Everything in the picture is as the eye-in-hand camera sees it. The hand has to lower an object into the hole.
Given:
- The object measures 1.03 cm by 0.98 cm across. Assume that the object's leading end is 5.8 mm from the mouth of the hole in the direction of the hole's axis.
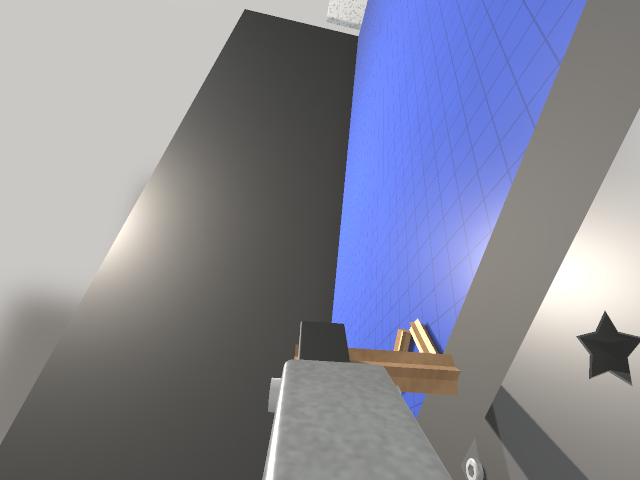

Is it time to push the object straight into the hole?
Not yet. Tilt the object's back end 6° toward the top of the picture and 4° to the near side, pivoting on its leading end. Shift the object 10.3 mm toward the top of the picture and 39.8 mm to the near side. Then push it straight in.
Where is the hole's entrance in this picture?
(607, 349)
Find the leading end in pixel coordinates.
(452, 375)
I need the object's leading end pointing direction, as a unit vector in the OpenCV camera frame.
[1.00, 0.08, 0.04]
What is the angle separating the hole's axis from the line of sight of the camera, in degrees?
45°
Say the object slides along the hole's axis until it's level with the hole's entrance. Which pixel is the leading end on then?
(472, 379)
